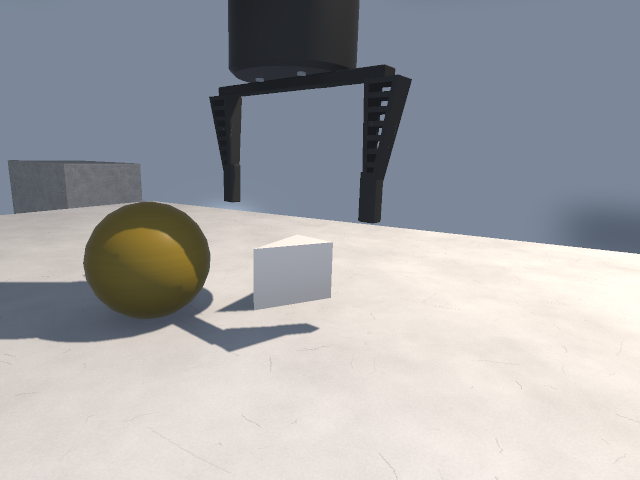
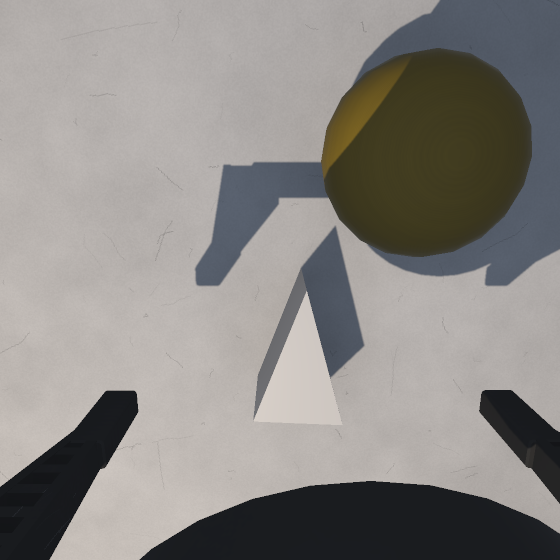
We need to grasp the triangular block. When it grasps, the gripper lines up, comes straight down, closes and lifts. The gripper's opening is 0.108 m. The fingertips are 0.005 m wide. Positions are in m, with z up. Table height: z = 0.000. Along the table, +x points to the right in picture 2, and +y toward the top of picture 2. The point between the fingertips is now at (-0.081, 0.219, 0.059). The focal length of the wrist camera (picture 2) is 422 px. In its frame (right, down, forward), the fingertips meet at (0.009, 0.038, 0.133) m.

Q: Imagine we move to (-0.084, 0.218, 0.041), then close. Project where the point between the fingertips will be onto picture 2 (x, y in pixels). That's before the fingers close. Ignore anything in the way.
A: (299, 376)

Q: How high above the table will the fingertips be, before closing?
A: 0.041 m

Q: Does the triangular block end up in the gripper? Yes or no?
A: No
